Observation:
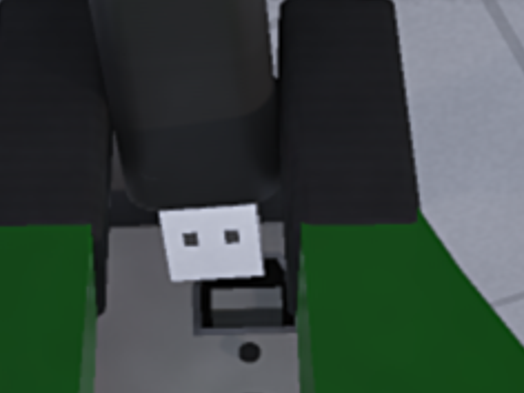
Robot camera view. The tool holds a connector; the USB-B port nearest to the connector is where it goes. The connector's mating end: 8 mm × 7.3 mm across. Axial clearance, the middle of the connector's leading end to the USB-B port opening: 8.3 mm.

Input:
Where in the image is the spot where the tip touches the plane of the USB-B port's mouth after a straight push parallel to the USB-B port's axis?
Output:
(218, 304)
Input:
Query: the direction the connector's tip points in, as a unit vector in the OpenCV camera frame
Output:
[0.10, 0.75, 0.65]
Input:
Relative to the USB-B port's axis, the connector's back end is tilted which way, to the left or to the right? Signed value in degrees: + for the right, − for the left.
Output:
-5
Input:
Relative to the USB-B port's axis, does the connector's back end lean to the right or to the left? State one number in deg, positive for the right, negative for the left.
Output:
-5
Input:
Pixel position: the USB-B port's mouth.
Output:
(246, 292)
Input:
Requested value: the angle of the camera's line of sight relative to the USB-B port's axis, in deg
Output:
38°
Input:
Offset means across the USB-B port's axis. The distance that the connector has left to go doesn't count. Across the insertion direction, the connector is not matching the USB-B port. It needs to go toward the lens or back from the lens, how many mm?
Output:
Back from the lens, 1.3 mm.
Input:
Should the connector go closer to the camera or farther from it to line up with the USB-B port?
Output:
Farther
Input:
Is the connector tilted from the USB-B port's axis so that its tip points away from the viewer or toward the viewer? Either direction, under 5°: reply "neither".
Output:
neither
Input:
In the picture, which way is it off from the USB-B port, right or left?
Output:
left
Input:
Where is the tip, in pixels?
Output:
(217, 246)
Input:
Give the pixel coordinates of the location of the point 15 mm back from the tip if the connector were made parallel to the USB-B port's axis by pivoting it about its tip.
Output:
(214, 131)
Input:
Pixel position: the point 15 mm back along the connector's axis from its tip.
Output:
(200, 132)
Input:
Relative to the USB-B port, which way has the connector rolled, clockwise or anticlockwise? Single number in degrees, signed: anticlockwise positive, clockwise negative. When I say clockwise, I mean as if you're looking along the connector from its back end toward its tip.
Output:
-1
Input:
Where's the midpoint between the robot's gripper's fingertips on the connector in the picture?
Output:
(195, 42)
